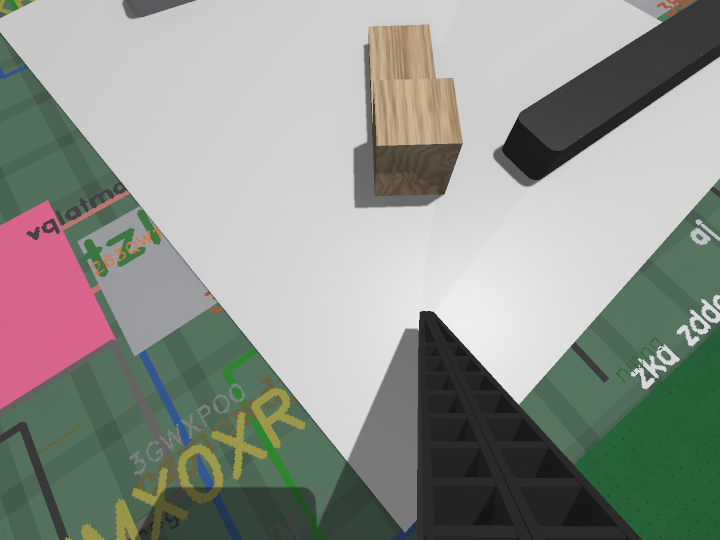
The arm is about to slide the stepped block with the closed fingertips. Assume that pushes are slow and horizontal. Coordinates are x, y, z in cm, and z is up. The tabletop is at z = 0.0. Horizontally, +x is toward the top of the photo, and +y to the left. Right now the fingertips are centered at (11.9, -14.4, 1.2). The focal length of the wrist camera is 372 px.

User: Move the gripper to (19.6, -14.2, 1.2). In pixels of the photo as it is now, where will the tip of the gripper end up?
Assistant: (409, 161)

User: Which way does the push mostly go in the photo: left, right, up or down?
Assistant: up

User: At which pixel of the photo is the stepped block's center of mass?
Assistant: (407, 116)

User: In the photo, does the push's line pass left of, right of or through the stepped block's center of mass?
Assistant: Through it

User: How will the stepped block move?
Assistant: It slides along with almost no turn.

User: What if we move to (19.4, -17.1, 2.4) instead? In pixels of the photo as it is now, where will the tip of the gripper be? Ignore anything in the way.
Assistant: (480, 148)
